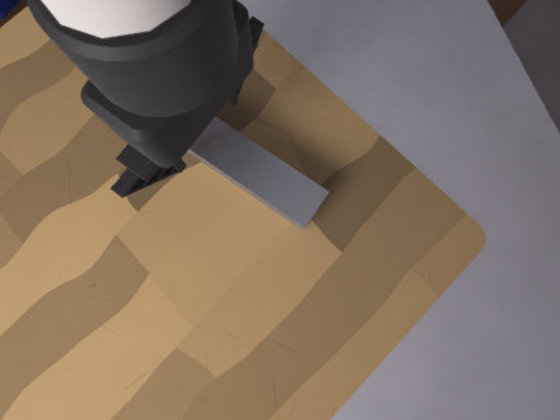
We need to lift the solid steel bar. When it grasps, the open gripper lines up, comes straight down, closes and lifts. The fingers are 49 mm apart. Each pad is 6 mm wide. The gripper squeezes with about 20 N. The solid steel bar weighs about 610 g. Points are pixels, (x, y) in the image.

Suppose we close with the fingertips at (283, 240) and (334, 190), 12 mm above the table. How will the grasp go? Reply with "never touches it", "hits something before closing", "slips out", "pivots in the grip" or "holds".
pivots in the grip
